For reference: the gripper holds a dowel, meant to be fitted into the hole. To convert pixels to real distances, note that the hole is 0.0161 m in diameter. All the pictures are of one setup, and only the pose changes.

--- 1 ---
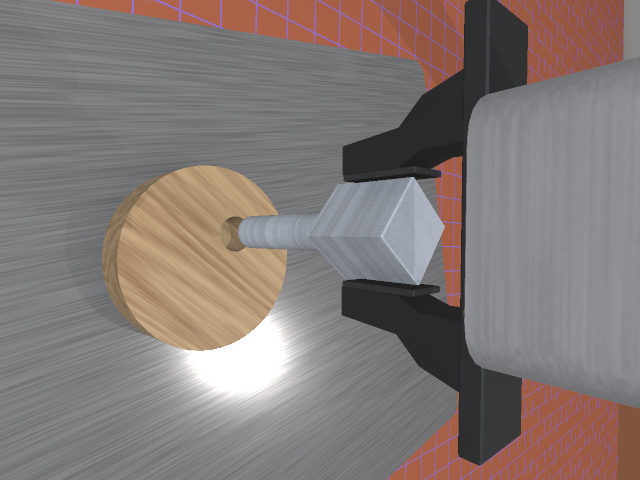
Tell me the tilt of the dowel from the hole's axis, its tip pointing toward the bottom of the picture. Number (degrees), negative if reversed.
0
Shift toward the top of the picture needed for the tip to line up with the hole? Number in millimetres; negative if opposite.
-0.7
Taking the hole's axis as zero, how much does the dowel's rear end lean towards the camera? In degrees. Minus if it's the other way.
0
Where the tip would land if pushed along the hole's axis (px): [235, 232]

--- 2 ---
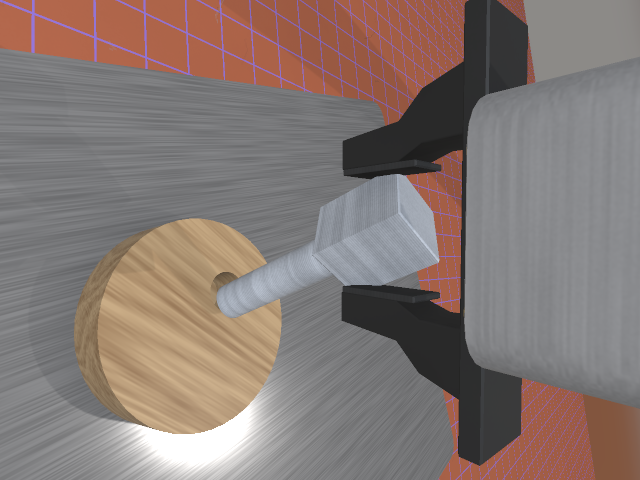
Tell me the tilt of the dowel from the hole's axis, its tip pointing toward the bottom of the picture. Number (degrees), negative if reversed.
+15
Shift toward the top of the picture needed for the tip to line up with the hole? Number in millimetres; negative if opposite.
+4.6
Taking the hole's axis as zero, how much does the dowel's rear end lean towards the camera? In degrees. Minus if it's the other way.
-6
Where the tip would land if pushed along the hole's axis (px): [222, 303]

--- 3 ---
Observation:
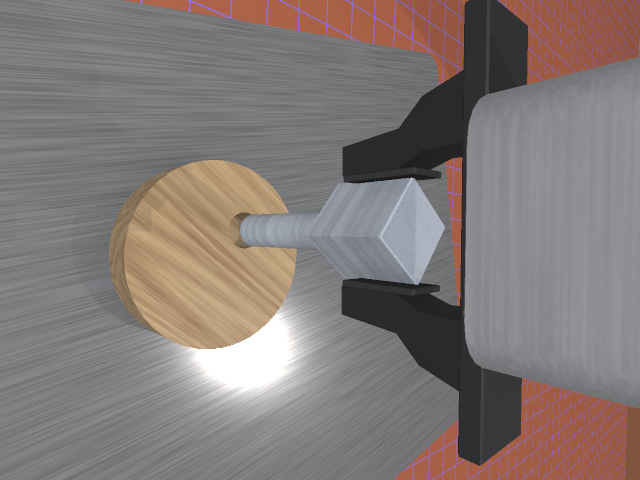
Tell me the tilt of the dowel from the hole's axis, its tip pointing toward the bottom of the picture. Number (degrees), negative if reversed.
0
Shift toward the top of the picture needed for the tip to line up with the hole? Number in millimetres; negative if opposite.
0.0
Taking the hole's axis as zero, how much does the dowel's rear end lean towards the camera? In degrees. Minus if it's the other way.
0
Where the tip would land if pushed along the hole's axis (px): [244, 230]

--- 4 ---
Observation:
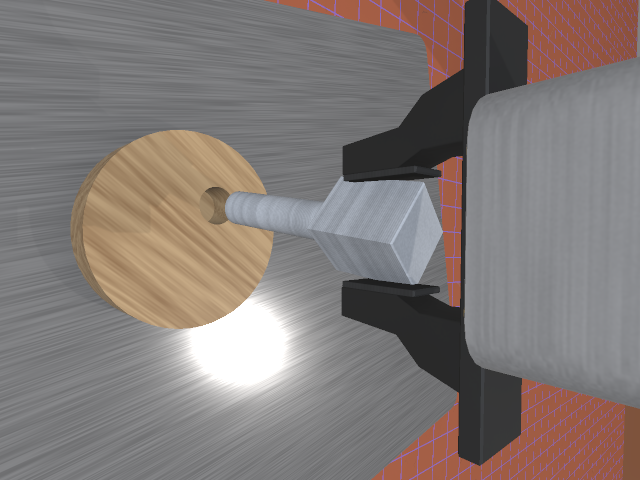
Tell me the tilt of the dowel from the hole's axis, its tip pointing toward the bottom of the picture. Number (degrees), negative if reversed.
-8
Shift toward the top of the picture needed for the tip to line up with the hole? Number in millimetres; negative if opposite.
+1.2
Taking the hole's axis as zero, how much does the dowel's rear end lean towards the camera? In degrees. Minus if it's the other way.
-7
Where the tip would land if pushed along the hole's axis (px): [226, 207]

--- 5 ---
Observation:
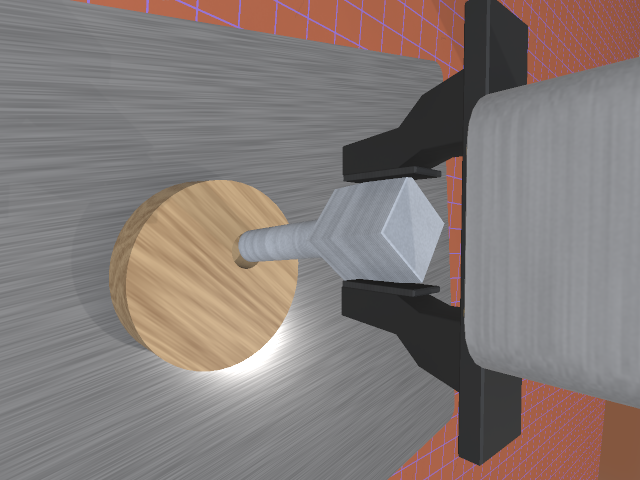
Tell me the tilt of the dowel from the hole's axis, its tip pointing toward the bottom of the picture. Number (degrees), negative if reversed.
+8
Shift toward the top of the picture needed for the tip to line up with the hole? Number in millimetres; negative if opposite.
-2.0
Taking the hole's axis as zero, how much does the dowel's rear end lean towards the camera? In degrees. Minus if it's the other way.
+2
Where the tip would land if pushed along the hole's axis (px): [247, 246]

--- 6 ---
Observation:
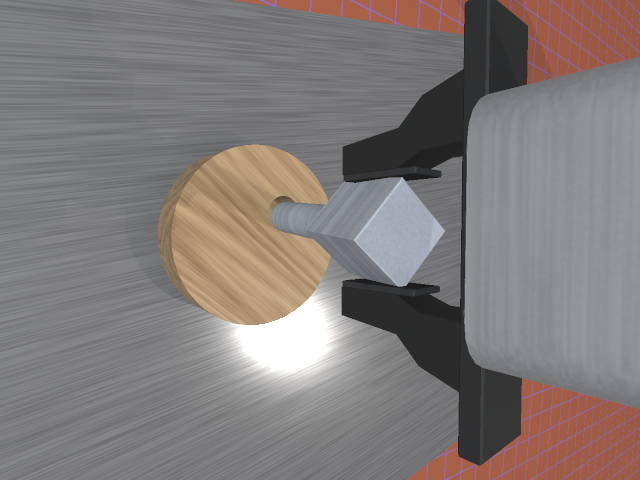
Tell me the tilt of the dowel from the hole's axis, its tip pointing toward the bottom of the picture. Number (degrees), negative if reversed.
-3
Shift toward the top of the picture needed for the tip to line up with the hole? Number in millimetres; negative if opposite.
+1.5
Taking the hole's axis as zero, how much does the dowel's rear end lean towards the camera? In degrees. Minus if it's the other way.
+8
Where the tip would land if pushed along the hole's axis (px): [281, 216]

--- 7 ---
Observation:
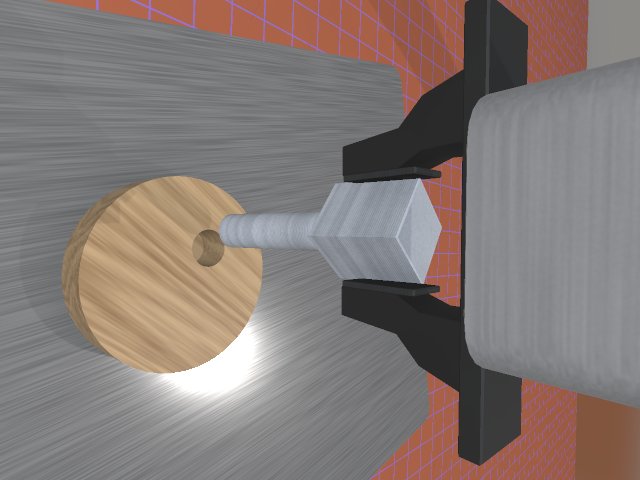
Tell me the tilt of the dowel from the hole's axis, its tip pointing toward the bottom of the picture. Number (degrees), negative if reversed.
0
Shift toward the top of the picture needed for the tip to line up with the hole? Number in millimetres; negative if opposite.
-7.7
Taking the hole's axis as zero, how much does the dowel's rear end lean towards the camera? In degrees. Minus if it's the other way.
-5
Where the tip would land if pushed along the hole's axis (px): [213, 230]

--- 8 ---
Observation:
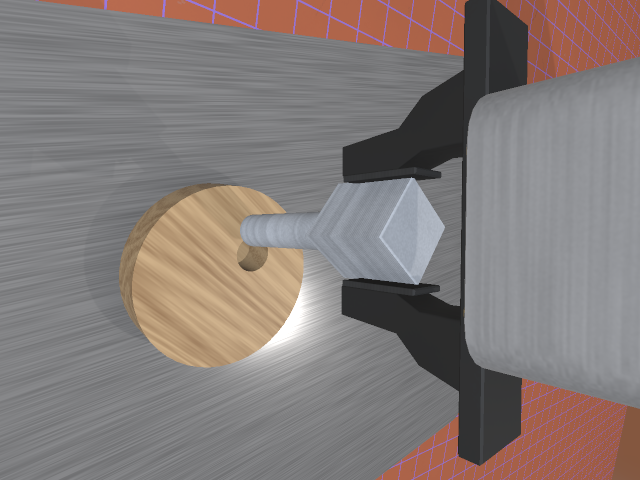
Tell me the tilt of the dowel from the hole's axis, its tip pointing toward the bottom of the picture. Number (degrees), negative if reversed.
+8
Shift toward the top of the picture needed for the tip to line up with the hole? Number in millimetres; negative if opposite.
-9.7
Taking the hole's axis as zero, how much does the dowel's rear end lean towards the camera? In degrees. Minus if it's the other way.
0
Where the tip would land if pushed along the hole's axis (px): [248, 229]
